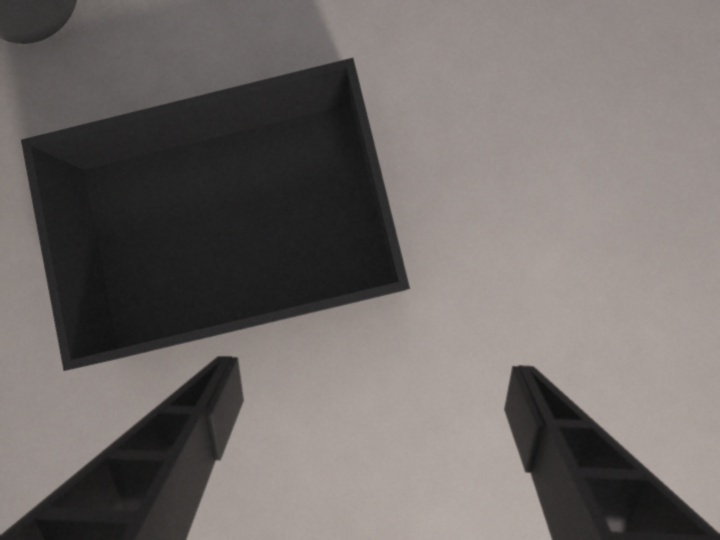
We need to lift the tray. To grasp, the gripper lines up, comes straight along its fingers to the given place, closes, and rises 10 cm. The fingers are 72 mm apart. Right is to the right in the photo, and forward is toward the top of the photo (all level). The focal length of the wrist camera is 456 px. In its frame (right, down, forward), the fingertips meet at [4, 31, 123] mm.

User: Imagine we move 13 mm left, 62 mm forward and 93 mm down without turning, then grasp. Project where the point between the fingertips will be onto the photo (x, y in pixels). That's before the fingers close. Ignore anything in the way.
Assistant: [347, 217]

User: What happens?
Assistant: It's held firmly, and lifts cleanly.
